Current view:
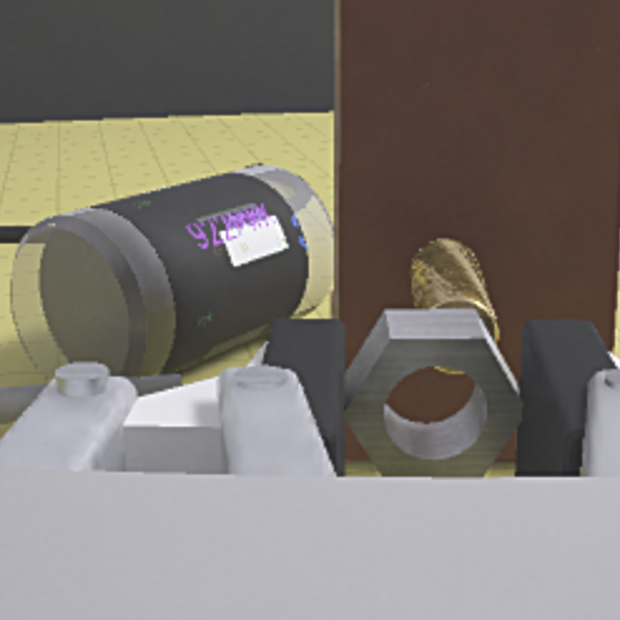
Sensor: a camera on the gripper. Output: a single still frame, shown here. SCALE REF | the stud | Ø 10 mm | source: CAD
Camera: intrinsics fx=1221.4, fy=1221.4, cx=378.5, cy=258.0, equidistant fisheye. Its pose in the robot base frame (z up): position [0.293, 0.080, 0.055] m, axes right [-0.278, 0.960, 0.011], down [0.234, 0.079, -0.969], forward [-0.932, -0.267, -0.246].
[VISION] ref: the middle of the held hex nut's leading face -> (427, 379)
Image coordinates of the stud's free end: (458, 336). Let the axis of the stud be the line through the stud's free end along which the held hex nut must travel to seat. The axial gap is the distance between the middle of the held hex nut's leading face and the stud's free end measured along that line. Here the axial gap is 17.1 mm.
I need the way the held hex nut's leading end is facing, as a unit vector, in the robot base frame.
[-0.94, -0.33, 0.06]
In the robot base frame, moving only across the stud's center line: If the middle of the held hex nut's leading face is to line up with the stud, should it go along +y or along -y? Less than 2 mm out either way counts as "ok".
+y
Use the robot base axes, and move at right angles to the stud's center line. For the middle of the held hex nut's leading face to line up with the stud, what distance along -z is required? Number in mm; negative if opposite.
0.7
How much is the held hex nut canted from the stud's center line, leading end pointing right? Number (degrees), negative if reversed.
-2.4
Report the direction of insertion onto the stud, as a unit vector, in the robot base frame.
[-0.96, -0.28, 0.00]
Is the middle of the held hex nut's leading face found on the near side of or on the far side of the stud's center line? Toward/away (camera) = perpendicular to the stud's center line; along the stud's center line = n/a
Near side
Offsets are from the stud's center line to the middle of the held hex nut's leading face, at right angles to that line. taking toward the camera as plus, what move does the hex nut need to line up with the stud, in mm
-1.5 mm
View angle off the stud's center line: 18.3°
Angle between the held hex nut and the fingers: 4.5°
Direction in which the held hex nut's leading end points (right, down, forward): [-0.06, -0.30, 0.95]
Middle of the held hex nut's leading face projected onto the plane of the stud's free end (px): (421, 330)
